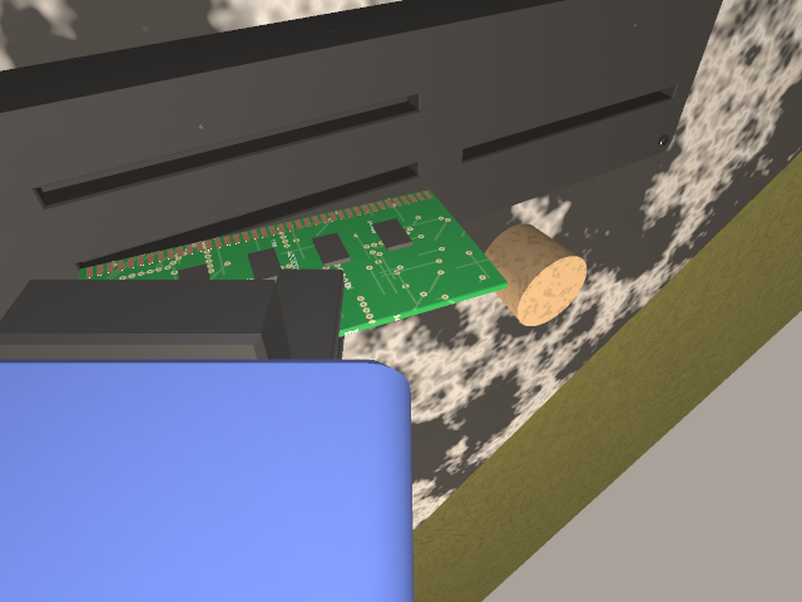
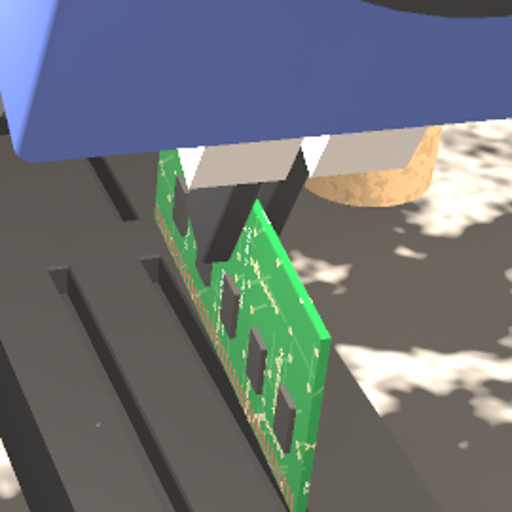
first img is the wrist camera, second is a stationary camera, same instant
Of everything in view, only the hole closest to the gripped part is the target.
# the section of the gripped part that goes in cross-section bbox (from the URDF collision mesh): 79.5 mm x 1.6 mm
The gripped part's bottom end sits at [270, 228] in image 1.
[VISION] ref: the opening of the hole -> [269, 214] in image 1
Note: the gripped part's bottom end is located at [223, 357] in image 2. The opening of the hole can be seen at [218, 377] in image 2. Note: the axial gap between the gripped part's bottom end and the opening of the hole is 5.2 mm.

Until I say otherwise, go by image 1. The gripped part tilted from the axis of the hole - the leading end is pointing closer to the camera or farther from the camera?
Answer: farther

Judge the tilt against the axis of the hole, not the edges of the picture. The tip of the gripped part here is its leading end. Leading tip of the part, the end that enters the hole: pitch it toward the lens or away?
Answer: Toward the lens

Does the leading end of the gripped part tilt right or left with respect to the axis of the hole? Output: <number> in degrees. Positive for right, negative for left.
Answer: 7

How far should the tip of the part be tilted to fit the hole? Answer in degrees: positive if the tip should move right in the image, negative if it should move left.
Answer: -7°

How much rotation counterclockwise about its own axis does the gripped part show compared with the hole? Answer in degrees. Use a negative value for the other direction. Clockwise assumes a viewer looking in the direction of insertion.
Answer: 0
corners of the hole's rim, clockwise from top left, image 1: [77, 264], [419, 162], [418, 175], [85, 278]
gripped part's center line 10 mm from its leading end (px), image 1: [279, 253]
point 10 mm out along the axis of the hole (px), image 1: [283, 237]
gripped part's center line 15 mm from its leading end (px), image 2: [230, 290]
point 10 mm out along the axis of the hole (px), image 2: [221, 328]
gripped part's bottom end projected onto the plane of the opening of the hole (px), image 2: [221, 381]
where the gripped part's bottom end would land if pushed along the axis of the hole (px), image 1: [262, 216]

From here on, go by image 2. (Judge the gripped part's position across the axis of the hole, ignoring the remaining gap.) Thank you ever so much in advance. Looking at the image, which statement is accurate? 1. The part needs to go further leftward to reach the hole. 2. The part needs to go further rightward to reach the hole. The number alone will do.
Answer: 1

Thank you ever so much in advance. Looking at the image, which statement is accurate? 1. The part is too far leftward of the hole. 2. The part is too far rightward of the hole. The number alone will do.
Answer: 2

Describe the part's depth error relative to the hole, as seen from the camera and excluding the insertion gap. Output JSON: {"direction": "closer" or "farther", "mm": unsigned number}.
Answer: {"direction": "closer", "mm": 1.4}

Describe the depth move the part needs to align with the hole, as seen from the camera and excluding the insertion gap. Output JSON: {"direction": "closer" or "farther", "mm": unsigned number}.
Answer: {"direction": "farther", "mm": 1.4}
